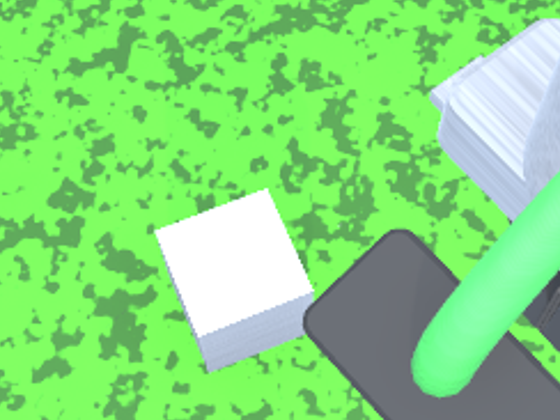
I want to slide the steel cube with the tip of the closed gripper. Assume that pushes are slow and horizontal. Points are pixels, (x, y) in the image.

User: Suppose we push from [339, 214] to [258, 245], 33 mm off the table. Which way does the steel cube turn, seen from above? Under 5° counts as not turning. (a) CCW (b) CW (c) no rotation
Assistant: a
